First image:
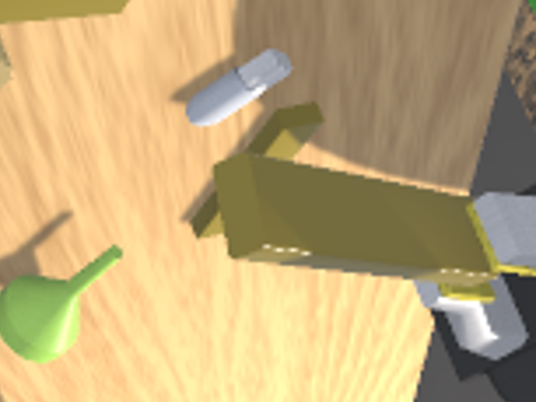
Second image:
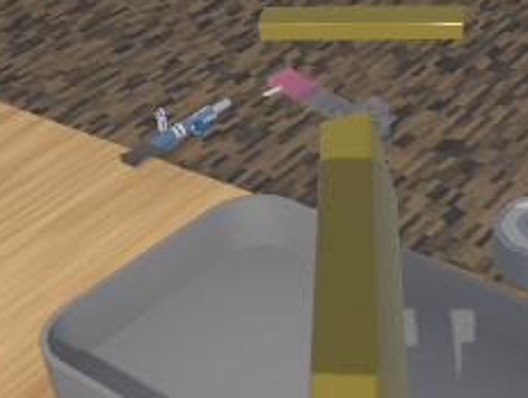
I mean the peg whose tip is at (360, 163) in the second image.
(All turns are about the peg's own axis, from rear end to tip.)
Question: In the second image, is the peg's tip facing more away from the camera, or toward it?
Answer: Away
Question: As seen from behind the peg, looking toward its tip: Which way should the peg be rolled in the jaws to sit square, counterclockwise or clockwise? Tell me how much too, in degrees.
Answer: 12.0° clockwise
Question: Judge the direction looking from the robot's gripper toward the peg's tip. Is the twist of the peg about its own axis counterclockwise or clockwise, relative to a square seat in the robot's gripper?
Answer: Counterclockwise
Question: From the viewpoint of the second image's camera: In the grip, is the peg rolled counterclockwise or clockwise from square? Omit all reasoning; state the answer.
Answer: Counterclockwise
